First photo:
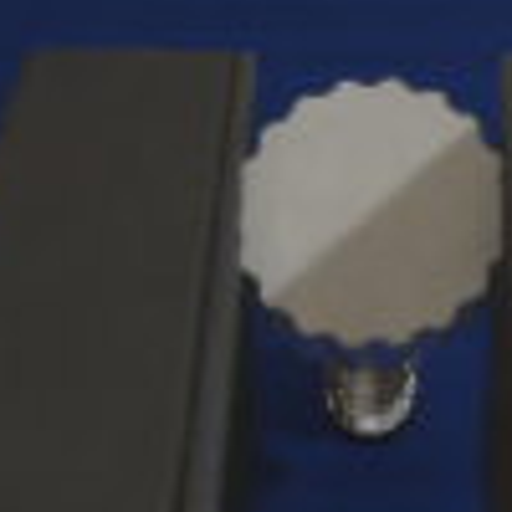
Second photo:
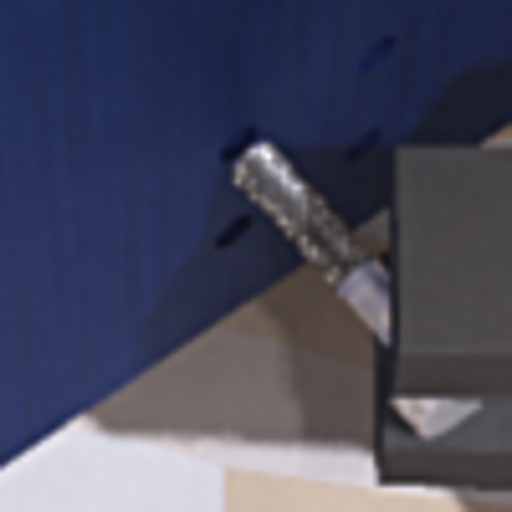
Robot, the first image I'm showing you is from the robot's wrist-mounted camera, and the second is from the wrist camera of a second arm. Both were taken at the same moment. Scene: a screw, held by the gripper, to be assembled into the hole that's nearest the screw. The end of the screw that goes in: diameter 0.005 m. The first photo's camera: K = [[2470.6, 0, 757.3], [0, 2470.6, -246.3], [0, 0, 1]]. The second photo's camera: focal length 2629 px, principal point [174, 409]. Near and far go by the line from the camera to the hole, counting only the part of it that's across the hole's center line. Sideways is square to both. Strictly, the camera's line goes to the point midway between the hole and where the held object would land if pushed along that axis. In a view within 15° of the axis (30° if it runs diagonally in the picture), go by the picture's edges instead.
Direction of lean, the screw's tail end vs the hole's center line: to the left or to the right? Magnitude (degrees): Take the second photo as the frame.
0 deg
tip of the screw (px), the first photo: [369, 390]
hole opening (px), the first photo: [369, 399]
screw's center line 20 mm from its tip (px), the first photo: [371, 296]
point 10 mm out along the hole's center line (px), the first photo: [370, 355]
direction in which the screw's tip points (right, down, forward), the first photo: [-0.14, 0.45, 0.88]
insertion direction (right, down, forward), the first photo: [-0.14, 0.46, 0.88]
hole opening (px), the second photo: [238, 144]
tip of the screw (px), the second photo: [252, 159]
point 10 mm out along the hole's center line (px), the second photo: [297, 210]
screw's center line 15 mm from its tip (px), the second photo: [342, 259]
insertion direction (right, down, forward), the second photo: [-0.61, -0.72, 0.34]
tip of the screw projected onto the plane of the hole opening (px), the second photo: [238, 144]
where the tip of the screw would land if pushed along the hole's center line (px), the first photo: [369, 399]
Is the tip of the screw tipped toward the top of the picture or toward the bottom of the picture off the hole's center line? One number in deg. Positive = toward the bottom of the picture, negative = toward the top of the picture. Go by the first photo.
0
